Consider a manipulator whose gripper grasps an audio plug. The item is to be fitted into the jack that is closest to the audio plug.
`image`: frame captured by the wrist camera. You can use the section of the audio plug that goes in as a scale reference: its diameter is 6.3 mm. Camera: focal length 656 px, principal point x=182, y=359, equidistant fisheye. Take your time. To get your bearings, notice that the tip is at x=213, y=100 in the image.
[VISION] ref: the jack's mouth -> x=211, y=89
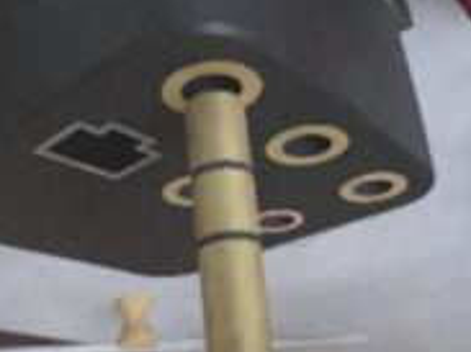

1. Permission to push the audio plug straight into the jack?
Yes. It's lined up and straight, so push it straight in.
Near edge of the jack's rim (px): x=209, y=72
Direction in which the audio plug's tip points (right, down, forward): [-0.08, -0.98, 0.17]
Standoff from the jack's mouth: 1.5 mm
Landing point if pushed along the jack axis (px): x=211, y=89
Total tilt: 0°
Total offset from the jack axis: 0.1 mm
